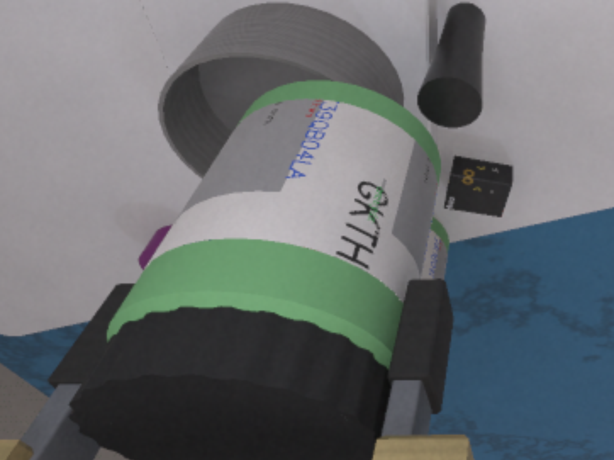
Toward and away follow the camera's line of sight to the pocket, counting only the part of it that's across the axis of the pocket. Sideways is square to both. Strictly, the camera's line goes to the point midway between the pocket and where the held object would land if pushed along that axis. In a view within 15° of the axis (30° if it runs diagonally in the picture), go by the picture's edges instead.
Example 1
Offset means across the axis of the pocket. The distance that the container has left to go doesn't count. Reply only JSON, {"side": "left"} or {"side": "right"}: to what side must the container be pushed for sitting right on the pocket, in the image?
{"side": "left"}
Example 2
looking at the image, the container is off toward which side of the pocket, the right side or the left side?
the right side
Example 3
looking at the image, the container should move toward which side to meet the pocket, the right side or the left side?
the left side
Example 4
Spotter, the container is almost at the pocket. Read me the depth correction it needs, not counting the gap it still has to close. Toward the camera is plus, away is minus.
-14.4 mm
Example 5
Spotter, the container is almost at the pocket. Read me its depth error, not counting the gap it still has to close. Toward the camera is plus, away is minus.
+14.4 mm
